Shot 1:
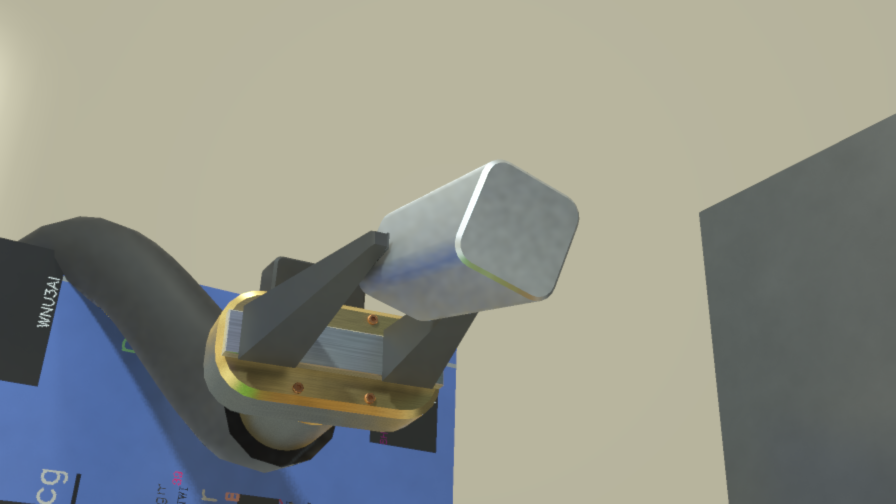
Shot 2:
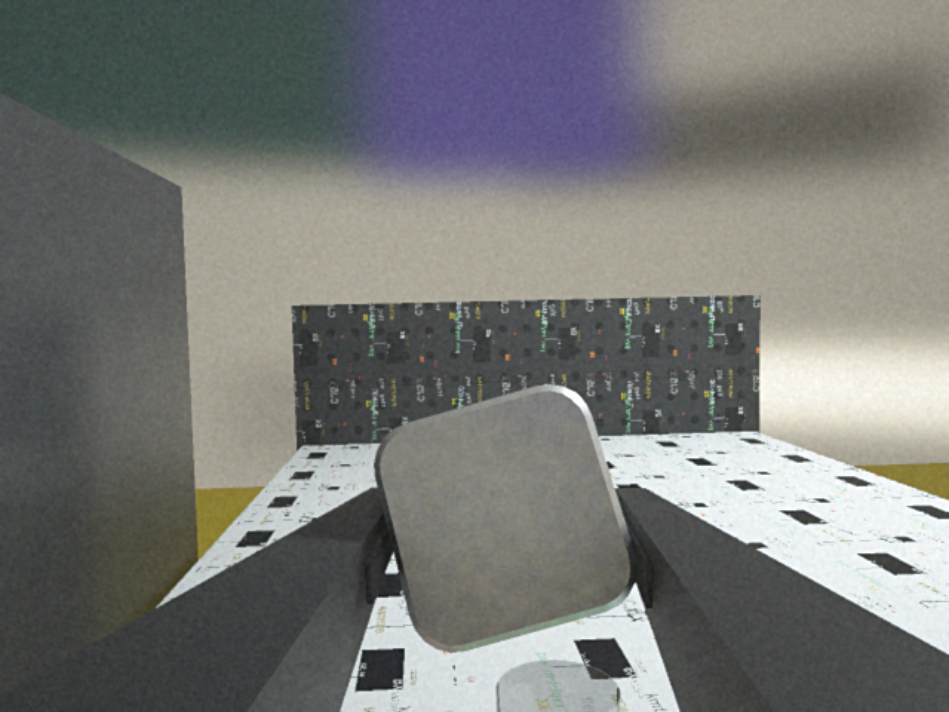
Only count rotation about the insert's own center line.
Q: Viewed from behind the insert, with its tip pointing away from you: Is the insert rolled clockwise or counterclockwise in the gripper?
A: Counterclockwise
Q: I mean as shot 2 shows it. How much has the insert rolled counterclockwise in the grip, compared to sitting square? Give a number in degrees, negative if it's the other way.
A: 16
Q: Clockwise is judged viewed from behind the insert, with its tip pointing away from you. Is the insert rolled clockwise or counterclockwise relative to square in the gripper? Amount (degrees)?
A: Counterclockwise, 16°
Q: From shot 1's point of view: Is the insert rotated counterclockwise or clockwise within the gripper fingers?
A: Clockwise
